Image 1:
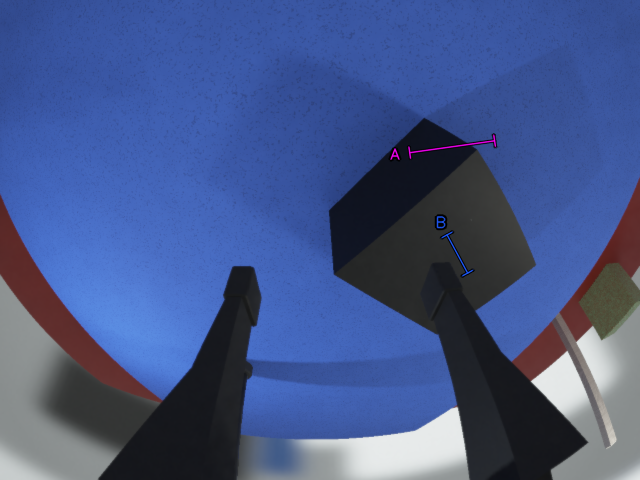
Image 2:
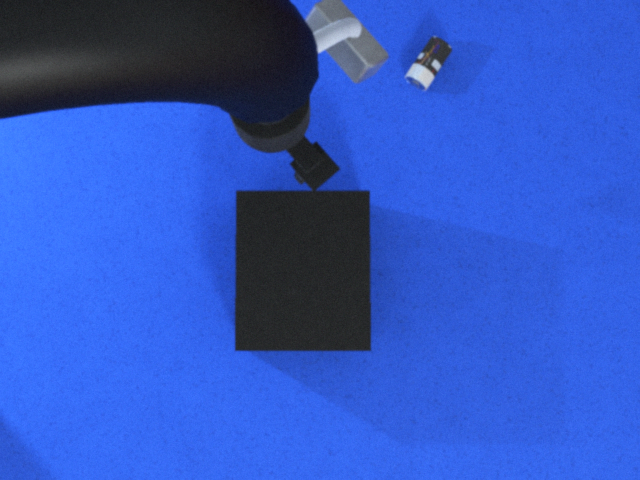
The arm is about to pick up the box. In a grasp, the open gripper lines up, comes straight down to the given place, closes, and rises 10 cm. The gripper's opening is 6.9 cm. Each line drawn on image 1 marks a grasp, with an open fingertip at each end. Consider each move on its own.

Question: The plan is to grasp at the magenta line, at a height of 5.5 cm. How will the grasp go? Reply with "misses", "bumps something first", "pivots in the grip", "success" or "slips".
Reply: slips

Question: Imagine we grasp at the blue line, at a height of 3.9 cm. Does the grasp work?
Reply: No.

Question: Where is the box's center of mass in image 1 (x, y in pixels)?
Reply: (438, 237)
